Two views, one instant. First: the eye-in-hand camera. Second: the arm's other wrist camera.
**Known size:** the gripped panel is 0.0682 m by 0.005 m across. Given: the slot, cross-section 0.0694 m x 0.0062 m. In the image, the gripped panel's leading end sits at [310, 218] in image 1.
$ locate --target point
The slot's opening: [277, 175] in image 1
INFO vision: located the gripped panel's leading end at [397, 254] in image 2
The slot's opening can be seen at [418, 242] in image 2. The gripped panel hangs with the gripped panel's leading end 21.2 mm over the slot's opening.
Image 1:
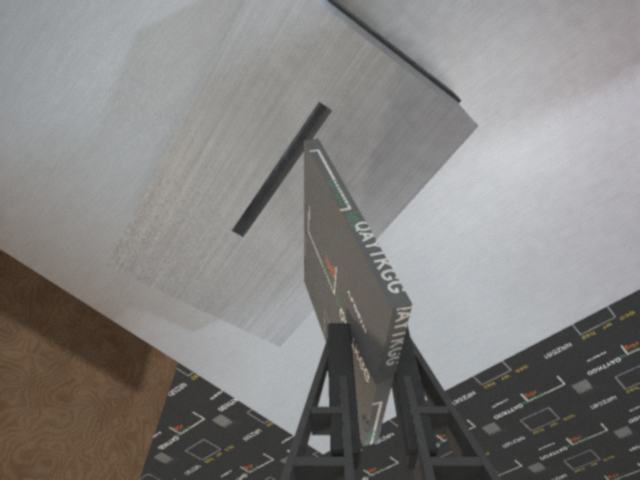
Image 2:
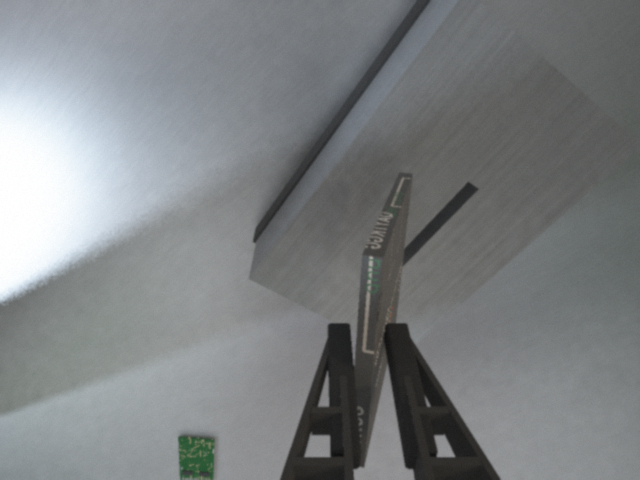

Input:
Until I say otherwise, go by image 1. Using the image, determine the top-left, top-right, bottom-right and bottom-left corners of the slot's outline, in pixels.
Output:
[319, 101], [332, 110], [243, 237], [231, 230]
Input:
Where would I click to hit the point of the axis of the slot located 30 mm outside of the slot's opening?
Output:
[271, 211]
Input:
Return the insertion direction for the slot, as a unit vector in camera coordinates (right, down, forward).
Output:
[0.00, -0.55, 0.84]
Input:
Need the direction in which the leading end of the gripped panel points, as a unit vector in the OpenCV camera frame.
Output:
[-0.28, -0.65, 0.71]
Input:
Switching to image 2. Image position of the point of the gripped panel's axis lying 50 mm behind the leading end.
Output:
[377, 323]
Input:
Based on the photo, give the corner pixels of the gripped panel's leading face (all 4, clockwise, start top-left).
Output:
[399, 172], [412, 173], [395, 326], [384, 324]
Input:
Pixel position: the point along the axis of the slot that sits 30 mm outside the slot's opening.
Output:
[432, 284]
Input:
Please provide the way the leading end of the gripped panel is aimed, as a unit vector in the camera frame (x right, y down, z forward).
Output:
[0.28, -0.39, 0.88]
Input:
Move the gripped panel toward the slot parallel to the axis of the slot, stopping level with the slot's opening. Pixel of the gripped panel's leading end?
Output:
[390, 227]
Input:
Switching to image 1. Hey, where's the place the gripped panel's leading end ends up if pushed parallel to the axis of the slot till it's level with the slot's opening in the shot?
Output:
[310, 192]
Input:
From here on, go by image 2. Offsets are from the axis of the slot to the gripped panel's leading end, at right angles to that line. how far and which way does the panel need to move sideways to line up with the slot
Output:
10 mm right
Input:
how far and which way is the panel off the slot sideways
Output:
10 mm left
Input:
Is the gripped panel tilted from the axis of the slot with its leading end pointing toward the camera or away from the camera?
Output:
Away
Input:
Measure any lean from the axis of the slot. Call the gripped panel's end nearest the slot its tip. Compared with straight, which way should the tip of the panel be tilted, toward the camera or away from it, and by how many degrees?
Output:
Toward the camera, 14°
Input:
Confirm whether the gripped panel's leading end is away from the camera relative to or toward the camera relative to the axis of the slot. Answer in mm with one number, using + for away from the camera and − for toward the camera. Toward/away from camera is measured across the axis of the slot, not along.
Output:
-12
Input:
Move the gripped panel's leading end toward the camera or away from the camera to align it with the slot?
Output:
Away
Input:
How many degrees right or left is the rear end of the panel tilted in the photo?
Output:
12° left.
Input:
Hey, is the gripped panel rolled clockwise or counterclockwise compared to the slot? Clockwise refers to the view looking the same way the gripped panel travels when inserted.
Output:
Counterclockwise
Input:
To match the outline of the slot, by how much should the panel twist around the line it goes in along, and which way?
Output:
Clockwise, 34°.
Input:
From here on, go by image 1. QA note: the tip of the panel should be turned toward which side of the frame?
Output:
Right
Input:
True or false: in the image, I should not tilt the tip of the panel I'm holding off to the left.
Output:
True
